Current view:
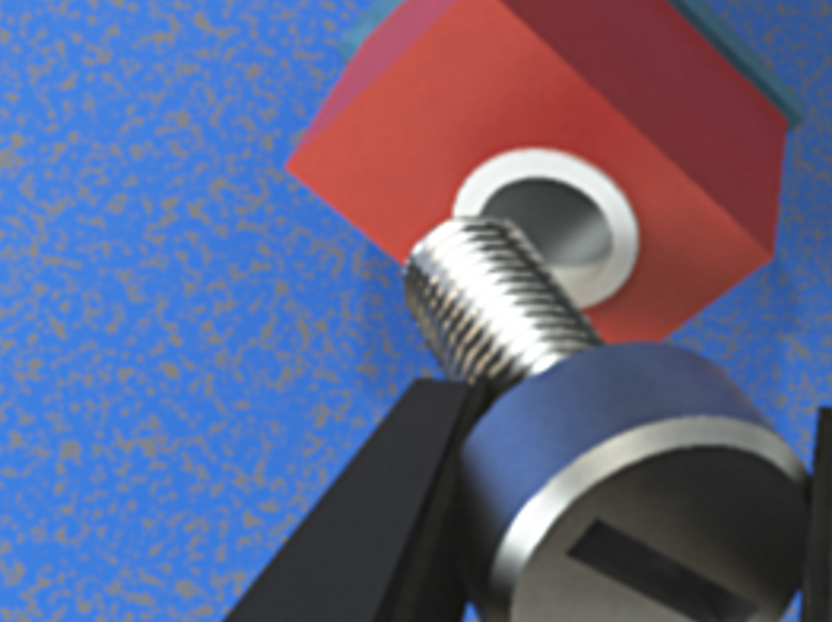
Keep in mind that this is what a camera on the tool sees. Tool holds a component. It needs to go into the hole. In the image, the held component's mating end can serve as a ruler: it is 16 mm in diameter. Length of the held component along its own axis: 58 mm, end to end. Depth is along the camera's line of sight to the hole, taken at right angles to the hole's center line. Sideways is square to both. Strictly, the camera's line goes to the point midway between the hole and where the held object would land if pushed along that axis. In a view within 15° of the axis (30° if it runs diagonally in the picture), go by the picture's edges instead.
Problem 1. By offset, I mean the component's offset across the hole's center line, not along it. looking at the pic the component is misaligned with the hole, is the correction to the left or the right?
to the right
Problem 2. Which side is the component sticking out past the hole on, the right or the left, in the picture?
left
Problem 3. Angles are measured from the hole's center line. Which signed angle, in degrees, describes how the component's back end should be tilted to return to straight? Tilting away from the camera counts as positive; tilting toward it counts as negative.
+16°
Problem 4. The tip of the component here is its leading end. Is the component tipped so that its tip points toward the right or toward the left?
Its tip points toward the left.
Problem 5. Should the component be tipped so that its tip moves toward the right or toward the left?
Its tip should move toward the right.
